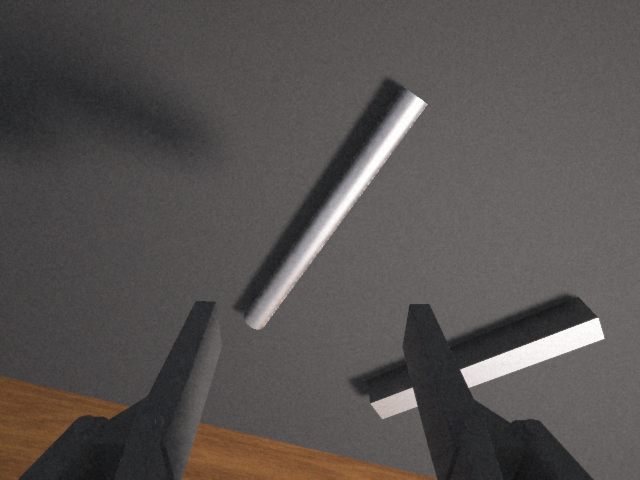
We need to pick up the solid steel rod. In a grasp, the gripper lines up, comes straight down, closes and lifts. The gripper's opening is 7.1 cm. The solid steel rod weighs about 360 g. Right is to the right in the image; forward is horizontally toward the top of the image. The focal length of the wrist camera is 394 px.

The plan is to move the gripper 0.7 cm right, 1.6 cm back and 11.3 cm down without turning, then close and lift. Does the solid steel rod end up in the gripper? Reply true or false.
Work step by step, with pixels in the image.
Open fingertips: [270, 225] and [379, 227]
Their height above the table: 1.2 cm
Way in: clear.
The fingers overlap it by 0.6 cm from their tips.
They meet a corner or a slope.
That's too steep for friction to hold.
Answer: false
